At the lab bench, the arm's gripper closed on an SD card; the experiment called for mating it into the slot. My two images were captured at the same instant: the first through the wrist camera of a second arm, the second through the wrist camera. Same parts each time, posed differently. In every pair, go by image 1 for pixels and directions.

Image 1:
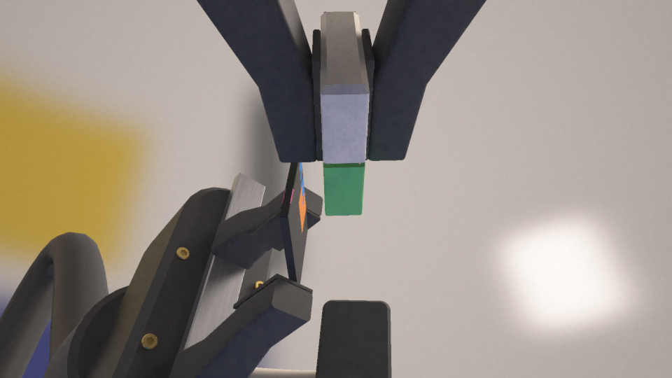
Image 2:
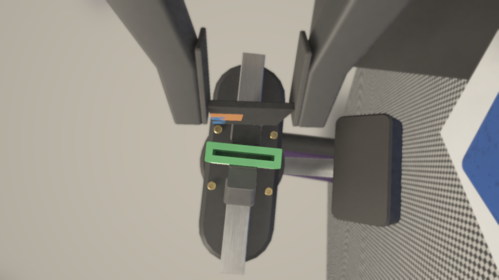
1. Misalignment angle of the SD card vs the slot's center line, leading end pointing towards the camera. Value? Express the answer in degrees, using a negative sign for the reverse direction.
-3
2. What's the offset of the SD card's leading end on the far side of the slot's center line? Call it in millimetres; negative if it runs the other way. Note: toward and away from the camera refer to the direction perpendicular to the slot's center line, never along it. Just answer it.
1
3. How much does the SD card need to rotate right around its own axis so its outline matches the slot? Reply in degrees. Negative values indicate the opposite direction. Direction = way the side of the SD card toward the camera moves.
5
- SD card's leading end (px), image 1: (290, 180)

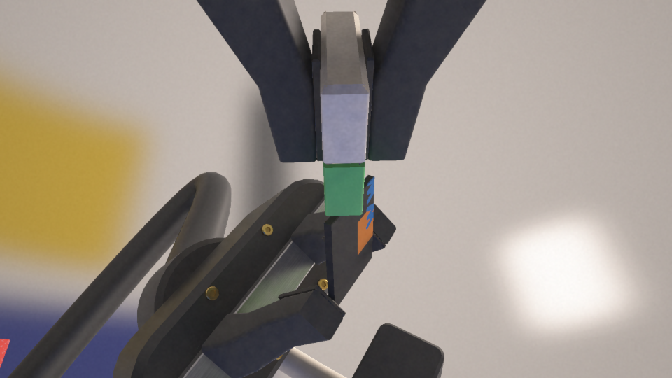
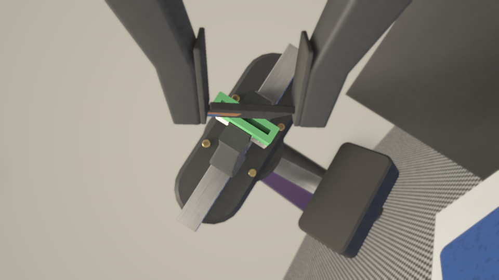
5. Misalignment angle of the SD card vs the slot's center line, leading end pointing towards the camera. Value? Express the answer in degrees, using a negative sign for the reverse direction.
-11
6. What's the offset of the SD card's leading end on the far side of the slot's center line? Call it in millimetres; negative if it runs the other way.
2
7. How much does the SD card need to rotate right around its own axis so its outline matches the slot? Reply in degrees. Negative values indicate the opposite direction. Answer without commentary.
31
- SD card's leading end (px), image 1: (351, 197)

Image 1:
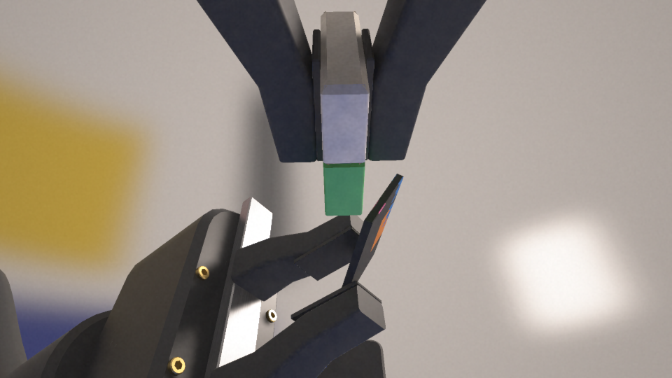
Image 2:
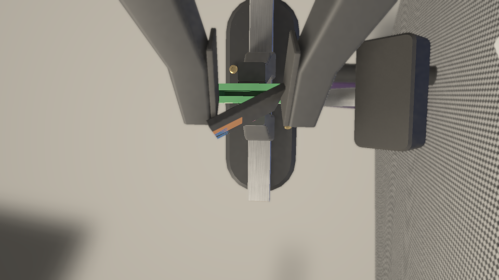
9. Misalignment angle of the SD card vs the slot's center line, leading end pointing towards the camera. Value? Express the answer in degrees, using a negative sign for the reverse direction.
-9
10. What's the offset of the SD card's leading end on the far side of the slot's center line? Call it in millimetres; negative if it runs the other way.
1
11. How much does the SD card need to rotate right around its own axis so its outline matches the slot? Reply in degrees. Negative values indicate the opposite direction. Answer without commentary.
28
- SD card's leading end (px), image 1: (385, 195)

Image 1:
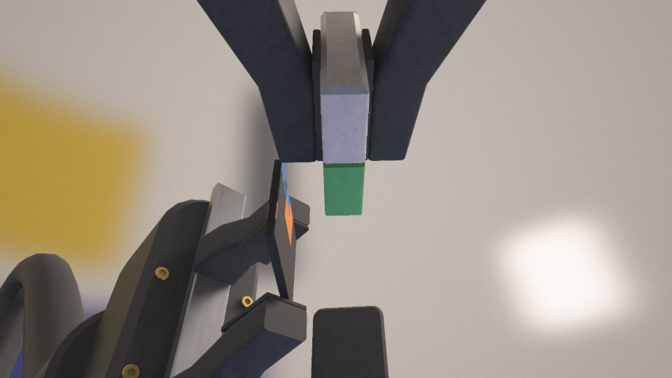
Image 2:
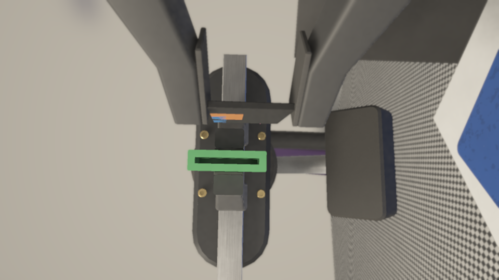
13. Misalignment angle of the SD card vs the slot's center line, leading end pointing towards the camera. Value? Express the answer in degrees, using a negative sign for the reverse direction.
-2
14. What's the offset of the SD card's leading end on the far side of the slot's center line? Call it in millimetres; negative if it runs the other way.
-6
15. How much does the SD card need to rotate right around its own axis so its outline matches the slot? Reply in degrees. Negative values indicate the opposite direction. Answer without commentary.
0
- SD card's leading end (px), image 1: (274, 193)

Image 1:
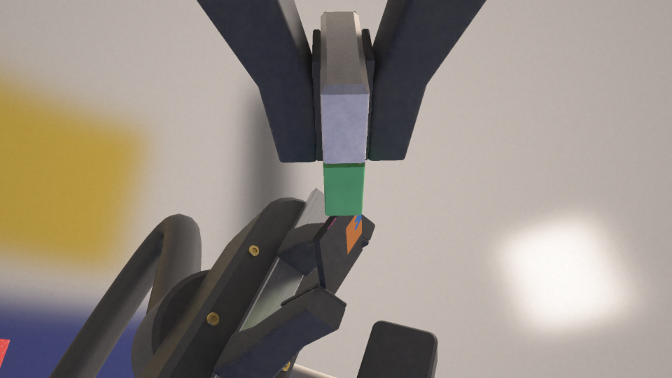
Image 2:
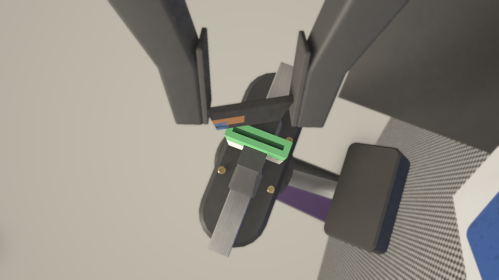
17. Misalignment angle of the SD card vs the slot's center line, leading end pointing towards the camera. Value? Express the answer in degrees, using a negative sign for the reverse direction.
-3
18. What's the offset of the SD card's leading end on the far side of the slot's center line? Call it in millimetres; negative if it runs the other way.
5
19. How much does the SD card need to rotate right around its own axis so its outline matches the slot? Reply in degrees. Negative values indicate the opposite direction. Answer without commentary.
31
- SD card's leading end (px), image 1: (338, 209)
